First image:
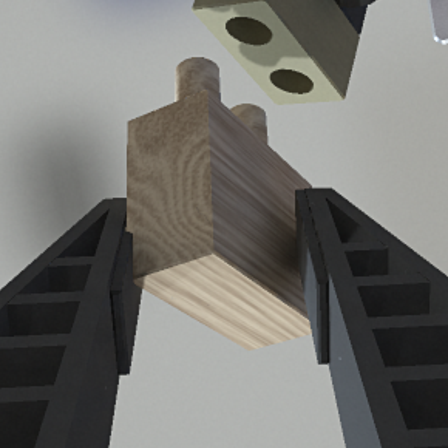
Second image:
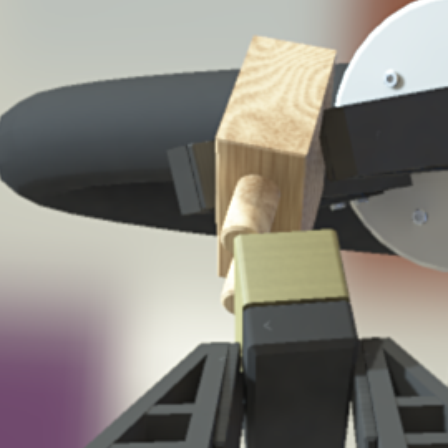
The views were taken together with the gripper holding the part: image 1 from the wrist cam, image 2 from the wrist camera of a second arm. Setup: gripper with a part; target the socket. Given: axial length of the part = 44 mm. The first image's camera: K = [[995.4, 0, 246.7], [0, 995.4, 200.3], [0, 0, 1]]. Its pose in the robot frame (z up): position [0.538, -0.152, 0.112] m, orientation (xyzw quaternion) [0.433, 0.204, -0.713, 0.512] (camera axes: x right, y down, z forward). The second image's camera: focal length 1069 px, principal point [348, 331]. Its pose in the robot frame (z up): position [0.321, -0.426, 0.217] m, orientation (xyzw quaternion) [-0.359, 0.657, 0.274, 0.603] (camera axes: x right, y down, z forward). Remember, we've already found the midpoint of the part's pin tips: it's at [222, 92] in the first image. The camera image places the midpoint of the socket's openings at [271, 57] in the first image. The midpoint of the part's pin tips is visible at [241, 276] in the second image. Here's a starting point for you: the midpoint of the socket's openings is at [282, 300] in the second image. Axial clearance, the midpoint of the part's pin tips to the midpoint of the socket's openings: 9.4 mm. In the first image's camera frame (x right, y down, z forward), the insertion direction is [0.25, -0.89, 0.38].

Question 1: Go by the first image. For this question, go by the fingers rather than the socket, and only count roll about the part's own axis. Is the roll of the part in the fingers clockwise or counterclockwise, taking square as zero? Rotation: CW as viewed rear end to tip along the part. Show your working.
Across its tip, its midline runs from [204, 99] to [239, 84]
Square in the fingers, that would run from [201, 93] to [242, 91]
So it's rolled about 30° counterclockwise
So: counterclockwise
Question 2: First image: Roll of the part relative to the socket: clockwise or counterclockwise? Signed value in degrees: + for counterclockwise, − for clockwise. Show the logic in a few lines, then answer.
Across its tip, its midline runs from [204, 99] to [239, 84]
Matched to the socket, that would run from [204, 98] to [239, 85]
So it's rolled about 1° counterclockwise
So: 1
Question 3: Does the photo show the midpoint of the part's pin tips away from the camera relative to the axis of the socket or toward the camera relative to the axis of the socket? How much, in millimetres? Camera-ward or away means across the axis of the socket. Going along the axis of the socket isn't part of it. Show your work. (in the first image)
The first image: tip at [222, 92], socket at [271, 57]
The second image: tip at [241, 276], socket at [282, 300]
Let g be the gap along the axis, d the offset away from the first image's camera, and s the offset to the right in the first image
s ≈ -7.0 mm
In the first image it looks 8.7 mm out along the axis: 0.86 g + 0.51 d + 0.01 s = 8.7
In the second image it looks -6.6 mm across the axis (right is positive): -0.52 d + 0.86 s = -6.6
Solving: g = 9.5 mm, d = 1.1 mm
So: away, 1.1 mm
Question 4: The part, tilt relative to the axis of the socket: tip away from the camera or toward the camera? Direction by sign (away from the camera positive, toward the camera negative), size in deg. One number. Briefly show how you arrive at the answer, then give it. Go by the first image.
If it were straight, the part would be seen about 62° from end-on
It's seen about 53° from end-on
Its rear end leans 62 - 53 = 9° toward the camera, so its tip points away from the camera
So: 9
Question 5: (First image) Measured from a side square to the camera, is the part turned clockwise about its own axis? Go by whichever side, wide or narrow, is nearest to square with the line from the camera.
no
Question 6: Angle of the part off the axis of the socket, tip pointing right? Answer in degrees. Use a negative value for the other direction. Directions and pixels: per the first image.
-16
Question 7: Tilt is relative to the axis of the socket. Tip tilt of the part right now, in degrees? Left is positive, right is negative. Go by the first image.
+16°
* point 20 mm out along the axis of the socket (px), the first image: [245, 149]
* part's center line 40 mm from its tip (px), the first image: [231, 285]
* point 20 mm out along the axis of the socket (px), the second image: [270, 219]
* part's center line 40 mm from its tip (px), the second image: [286, 128]
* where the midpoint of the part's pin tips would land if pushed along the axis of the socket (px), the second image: [246, 316]
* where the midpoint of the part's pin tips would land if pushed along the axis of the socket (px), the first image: [234, 49]
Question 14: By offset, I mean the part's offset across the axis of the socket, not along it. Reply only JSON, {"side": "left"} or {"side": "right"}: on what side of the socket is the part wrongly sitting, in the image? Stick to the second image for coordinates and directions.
{"side": "left"}
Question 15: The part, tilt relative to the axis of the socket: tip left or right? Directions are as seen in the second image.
left
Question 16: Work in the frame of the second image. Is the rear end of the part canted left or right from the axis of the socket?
right
